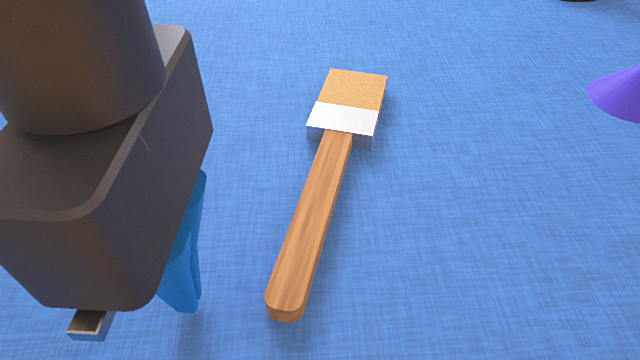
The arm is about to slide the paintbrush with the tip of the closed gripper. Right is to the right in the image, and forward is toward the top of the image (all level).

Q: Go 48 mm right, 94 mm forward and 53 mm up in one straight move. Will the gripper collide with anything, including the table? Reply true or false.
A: false
